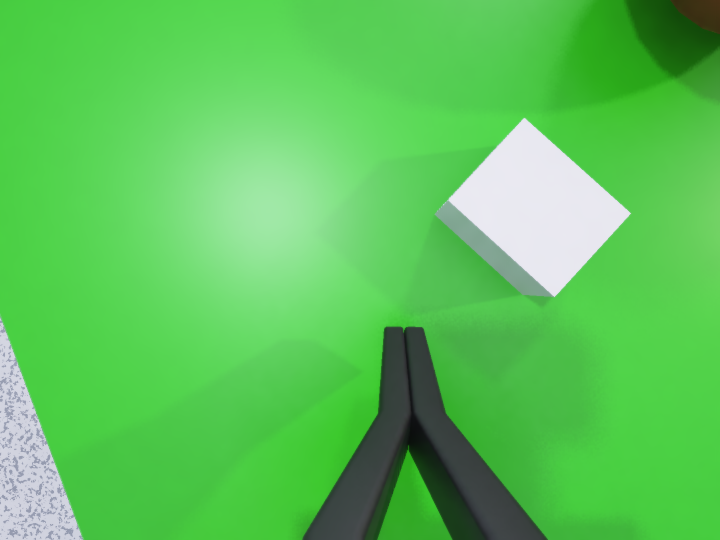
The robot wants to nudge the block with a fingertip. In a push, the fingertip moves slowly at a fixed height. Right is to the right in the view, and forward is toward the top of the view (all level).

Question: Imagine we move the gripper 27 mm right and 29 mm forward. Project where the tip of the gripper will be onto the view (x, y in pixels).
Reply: [506, 235]

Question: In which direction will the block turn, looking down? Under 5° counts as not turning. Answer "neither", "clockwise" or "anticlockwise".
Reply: neither
